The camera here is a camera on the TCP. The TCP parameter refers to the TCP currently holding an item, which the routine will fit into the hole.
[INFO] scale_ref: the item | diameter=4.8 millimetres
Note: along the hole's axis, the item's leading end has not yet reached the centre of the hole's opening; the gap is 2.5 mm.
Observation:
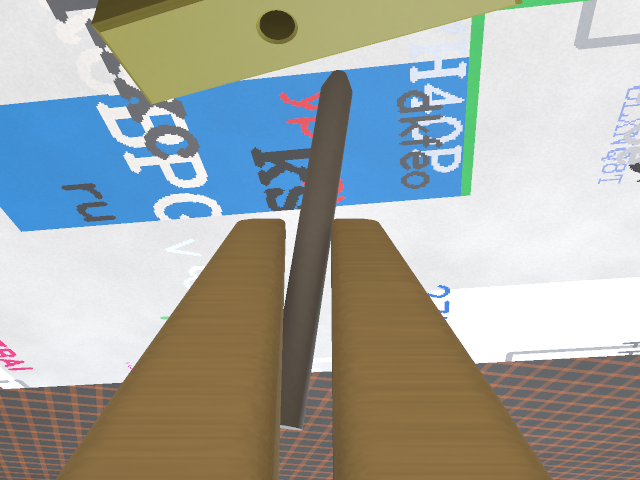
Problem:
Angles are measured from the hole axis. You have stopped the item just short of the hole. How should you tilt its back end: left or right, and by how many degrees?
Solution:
Right, 8°
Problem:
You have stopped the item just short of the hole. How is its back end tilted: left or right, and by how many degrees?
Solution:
Left, 8°
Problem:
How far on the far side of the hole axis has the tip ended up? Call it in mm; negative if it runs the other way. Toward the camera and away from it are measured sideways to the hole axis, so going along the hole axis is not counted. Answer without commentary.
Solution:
6.4
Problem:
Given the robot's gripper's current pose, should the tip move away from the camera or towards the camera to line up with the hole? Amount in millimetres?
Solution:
6.4 mm towards
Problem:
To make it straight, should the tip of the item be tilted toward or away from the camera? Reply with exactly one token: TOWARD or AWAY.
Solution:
AWAY
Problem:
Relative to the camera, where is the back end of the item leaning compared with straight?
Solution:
Away from the camera
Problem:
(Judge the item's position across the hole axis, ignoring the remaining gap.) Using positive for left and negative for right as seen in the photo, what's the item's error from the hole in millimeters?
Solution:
-9.2 mm
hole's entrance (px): (277, 27)
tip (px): (339, 74)
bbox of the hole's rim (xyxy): [259, 12, 294, 41]
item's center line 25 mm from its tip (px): (314, 229)
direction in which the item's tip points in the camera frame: [0.14, -0.93, 0.34]
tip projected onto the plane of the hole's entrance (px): (339, 63)
